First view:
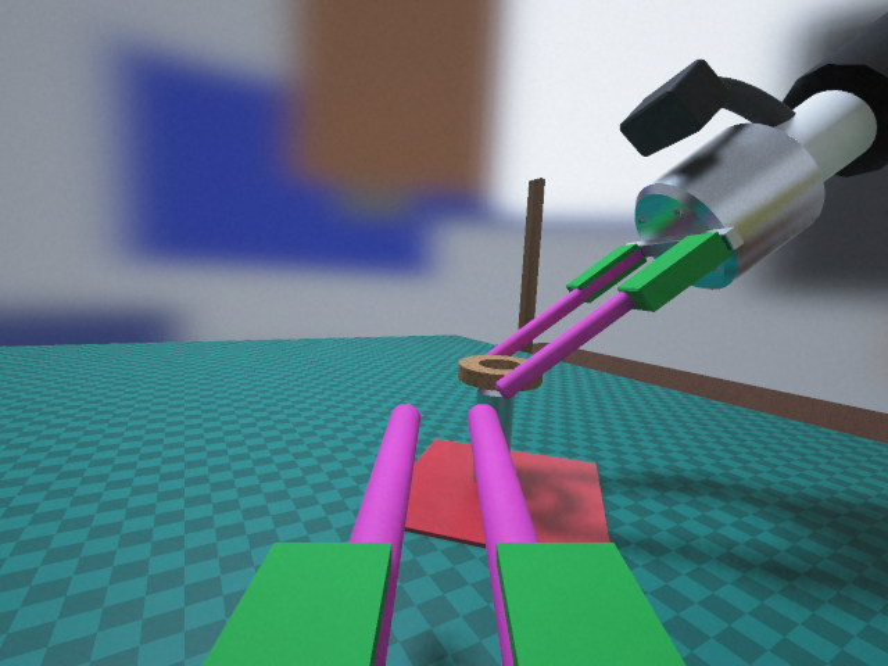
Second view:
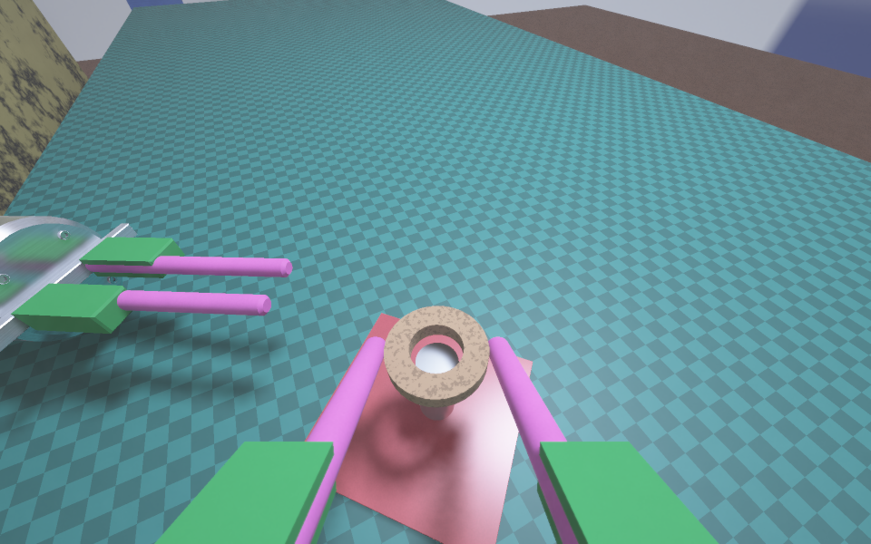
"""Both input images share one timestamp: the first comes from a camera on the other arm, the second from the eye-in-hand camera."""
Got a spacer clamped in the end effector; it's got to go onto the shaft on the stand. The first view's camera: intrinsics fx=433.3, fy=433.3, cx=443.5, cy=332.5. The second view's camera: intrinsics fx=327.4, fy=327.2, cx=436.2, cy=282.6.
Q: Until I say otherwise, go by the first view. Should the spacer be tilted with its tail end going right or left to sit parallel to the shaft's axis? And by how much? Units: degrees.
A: 0°

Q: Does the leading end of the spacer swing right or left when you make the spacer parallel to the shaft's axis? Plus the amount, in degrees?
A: 0°
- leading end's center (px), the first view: (499,379)

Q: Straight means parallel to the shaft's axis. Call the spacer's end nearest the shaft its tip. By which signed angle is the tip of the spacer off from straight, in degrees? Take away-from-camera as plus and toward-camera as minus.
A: +2°

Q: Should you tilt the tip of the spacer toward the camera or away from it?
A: toward
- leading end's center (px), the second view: (437,357)
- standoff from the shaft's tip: 7.0 mm
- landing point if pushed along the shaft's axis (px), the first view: (498,391)
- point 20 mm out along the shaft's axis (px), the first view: (498,355)
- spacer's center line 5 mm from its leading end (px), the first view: (500,370)
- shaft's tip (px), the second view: (437,361)
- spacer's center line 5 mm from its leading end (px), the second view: (436,351)

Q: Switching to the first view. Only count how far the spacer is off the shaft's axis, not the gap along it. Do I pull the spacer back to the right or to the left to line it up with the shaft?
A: left
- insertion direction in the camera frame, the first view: [-0.05, 0.99, 0.12]
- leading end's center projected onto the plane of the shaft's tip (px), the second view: (437,364)
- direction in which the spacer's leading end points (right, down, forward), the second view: [0.04, 0.66, 0.75]
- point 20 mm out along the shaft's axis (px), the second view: (437,339)
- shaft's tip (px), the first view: (495,391)
